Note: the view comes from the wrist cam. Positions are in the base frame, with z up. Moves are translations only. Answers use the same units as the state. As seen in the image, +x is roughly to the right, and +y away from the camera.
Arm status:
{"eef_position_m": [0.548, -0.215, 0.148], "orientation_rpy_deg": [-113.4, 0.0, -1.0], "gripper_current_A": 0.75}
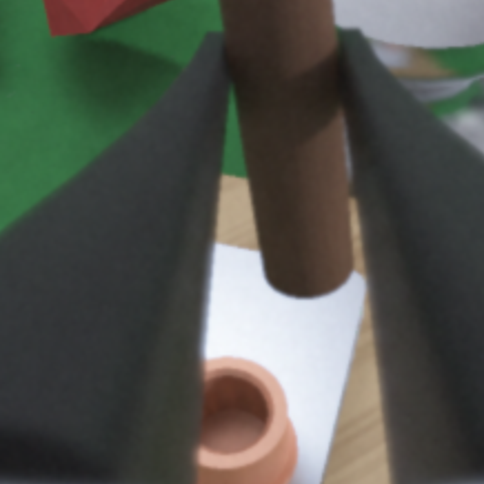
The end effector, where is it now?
[0.548, -0.215, 0.148]
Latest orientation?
[-113.4, 0.0, -1.0]
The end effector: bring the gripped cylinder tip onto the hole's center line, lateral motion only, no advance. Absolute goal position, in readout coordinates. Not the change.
[0.530, -0.223, 0.148]
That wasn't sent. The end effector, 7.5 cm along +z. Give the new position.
[0.548, -0.215, 0.223]
